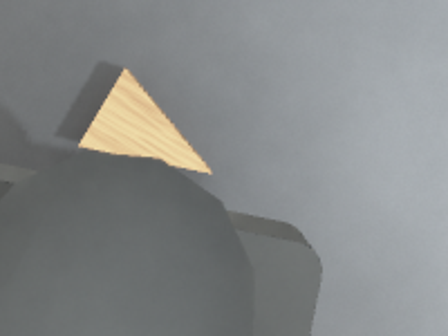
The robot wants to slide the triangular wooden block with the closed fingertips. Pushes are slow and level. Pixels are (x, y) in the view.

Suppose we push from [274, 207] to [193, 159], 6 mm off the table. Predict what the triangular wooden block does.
It slides along with almost no turn.
